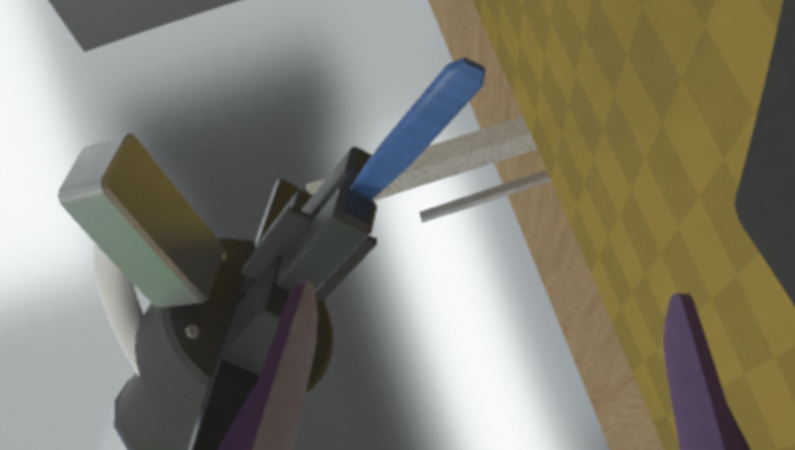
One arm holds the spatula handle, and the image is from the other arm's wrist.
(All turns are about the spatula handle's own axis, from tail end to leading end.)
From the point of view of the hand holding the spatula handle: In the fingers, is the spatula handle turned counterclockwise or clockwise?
Clockwise
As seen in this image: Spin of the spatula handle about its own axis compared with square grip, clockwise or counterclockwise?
Counterclockwise
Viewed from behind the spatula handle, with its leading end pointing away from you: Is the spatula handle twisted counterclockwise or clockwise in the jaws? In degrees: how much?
Clockwise, 8.3°
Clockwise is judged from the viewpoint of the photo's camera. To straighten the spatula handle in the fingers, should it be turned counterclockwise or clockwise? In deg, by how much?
Clockwise, 8.3°
